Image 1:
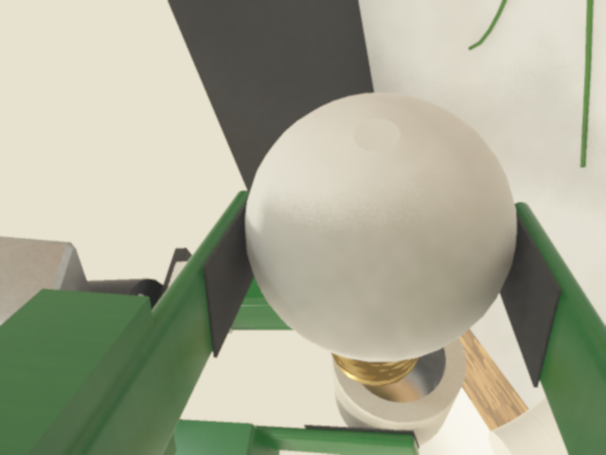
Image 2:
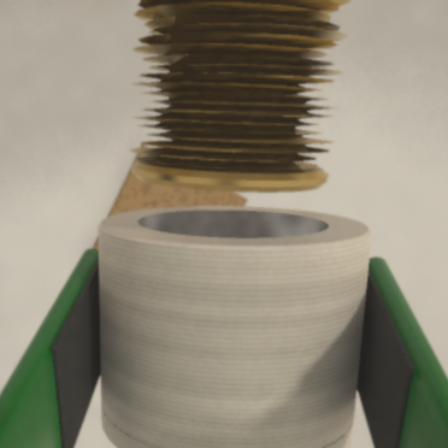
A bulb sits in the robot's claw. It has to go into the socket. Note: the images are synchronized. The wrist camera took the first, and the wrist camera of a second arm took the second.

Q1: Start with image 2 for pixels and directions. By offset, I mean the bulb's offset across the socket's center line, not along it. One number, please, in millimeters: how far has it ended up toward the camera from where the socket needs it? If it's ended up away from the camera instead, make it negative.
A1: +6.8 mm
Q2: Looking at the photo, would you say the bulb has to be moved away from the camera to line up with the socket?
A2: Yes
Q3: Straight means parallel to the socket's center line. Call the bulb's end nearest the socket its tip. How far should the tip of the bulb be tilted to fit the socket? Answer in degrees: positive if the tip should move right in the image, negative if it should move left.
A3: +2°
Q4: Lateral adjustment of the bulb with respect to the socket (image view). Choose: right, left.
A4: Right
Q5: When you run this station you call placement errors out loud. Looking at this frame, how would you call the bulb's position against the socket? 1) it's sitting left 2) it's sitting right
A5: 1
